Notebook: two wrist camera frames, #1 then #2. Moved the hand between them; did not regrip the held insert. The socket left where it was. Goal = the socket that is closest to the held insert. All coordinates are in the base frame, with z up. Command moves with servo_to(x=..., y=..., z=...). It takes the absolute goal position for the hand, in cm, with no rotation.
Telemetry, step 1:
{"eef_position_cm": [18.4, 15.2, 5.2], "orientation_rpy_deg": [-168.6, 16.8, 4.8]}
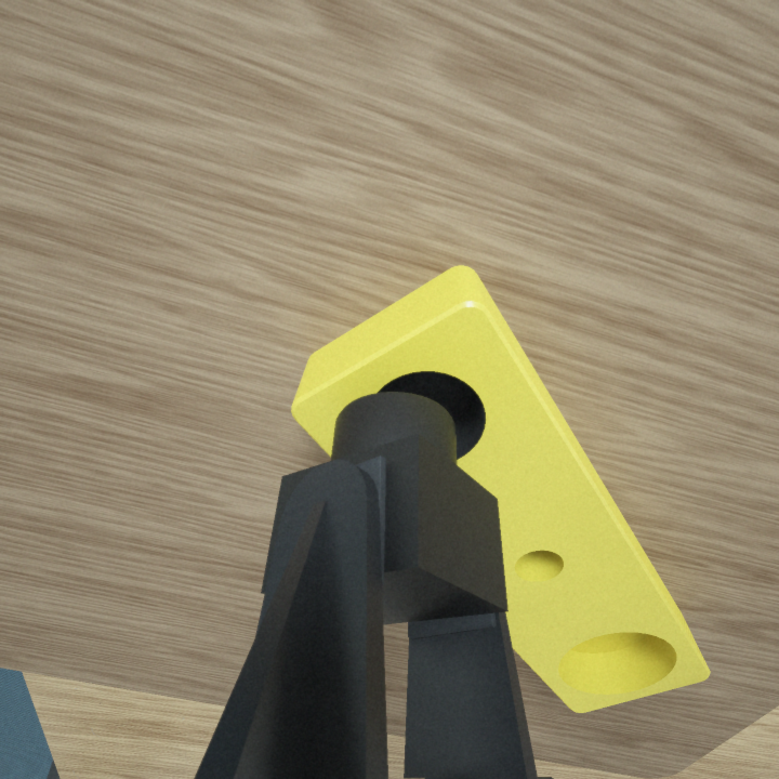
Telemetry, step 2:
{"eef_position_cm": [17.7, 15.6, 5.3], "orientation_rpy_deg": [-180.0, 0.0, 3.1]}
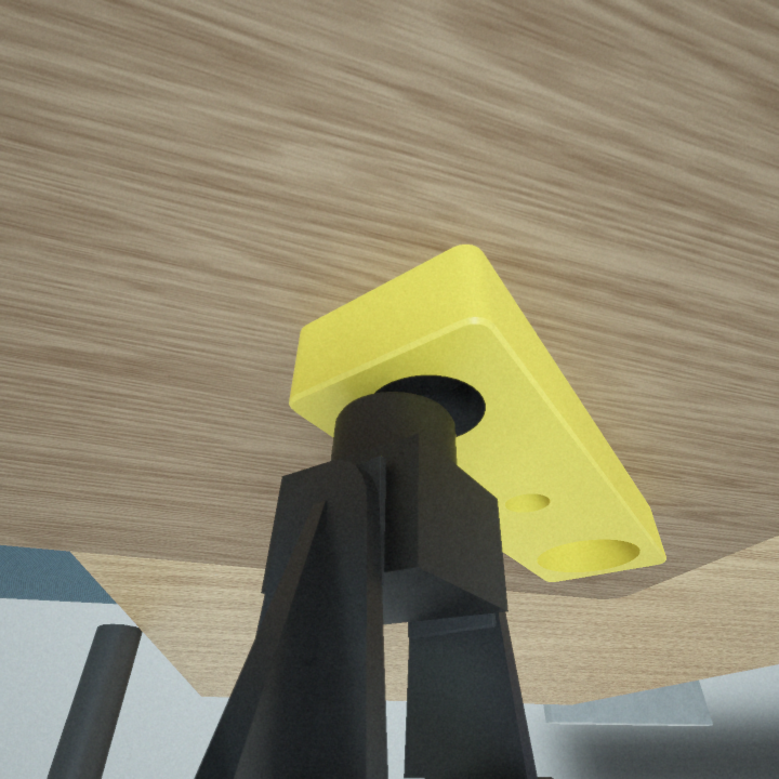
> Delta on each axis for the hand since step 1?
[-0.7, 0.4, 0.1]
